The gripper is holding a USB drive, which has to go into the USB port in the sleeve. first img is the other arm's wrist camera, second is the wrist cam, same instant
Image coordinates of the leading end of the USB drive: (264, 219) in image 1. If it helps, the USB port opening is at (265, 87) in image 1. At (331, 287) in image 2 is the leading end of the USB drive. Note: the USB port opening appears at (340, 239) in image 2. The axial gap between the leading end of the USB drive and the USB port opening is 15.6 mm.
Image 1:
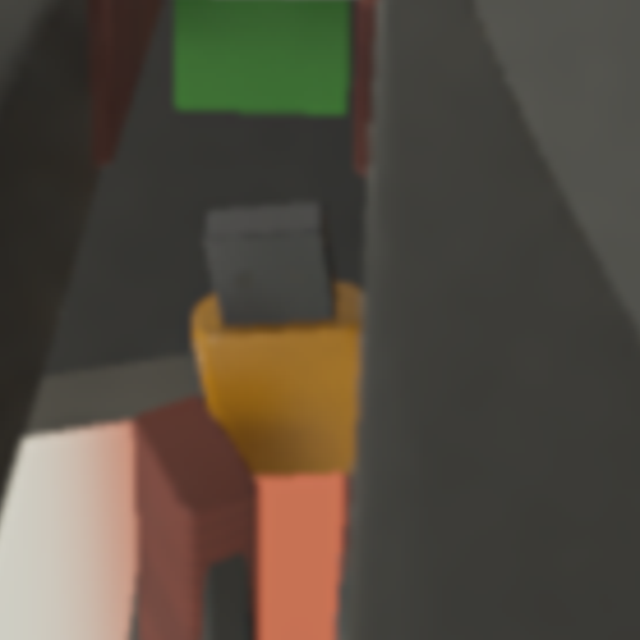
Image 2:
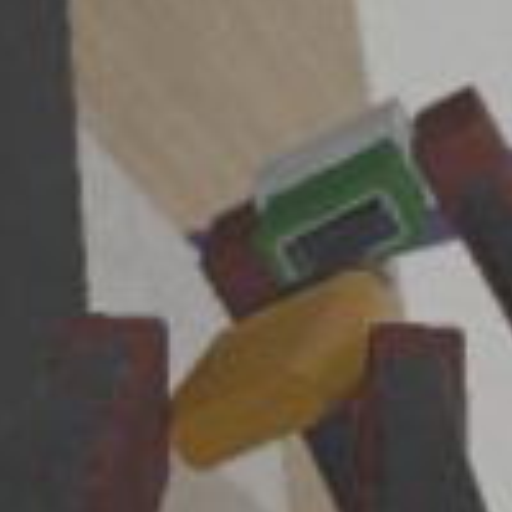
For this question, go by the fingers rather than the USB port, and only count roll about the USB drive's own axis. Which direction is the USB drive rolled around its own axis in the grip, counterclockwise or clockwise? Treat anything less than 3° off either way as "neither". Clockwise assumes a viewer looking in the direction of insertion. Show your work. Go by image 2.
Across its leading end, its midline runs from (320, 267) to (341, 306)
Square in the fingers, that would run from (331, 266) to (330, 308)
So it's rolled about 30° counterclockwise
Answer: Counterclockwise
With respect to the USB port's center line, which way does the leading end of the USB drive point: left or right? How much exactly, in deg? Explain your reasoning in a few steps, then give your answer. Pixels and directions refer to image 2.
Leading end at (331, 287)
30 mm back along its center line: (253, 407)
If it were straight, that would be at (311, 417)
The difference has a component of 58.7 px left
At about 11.89 px/mm, that's 58.7 / 11.89 = 4.9 mm
Its back end leans asin(4.9 / 30) = 9° that way, so its leading end points right
Answer: Right, 9°
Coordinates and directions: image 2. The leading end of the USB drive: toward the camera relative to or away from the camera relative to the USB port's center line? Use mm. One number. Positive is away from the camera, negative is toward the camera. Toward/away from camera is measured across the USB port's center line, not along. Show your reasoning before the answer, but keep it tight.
Image 2: leading end at (331, 287), USB port at (340, 239)
Image 1: leading end at (264, 219), USB port at (265, 87)
Let g be the gap along the axis, d the offset away from image 2's camera, and s the offset to the right in image 2
s ≈ -0.2 mm
In image 2 it looks 4.8 mm out along the axis: 0.34 g + 0.94 d = 4.8
In image 1 it looks 13.2 mm out along the axis: 0.86 g + 0.43 d + 0.27 s = 13.2
Solving: g = 15.7 mm, d = -0.6 mm
Answer: -0.6
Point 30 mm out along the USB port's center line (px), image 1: (265, 340)
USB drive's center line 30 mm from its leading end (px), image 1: (303, 437)
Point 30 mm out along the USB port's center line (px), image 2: (324, 350)
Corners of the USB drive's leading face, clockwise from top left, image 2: (269, 291), (372, 243), (394, 282), (290, 330)
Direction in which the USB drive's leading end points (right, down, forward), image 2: [0.20, -0.27, 0.94]
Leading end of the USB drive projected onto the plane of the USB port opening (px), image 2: (339, 234)
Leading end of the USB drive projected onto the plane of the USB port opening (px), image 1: (264, 84)
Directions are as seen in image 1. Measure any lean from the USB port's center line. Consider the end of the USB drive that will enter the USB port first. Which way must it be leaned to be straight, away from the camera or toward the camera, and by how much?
Away from the camera, 5°
